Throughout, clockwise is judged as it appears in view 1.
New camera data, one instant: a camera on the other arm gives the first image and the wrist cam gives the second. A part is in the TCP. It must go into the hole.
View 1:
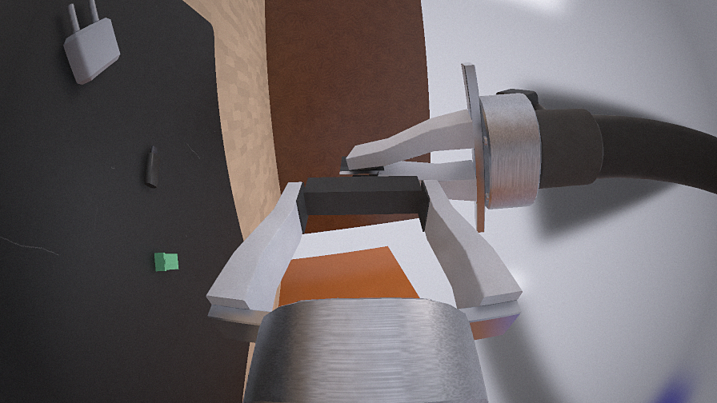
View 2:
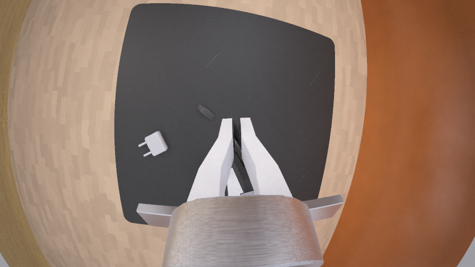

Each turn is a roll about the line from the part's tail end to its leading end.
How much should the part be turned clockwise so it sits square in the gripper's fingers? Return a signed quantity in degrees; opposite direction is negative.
-13
